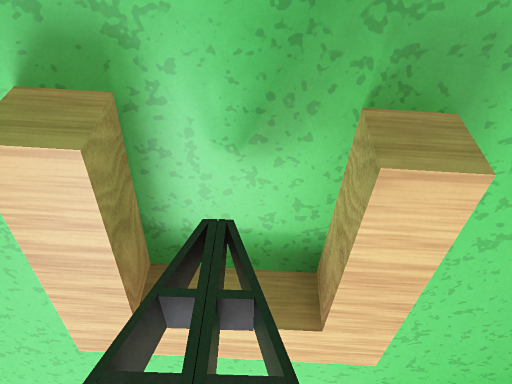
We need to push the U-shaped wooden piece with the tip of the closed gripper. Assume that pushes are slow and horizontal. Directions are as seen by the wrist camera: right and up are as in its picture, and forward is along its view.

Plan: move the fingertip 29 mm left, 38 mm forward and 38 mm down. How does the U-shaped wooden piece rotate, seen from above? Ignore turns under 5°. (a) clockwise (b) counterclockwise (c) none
b

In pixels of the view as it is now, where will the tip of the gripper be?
[144, 330]

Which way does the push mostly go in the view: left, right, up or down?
down

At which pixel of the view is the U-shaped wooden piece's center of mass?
[232, 271]
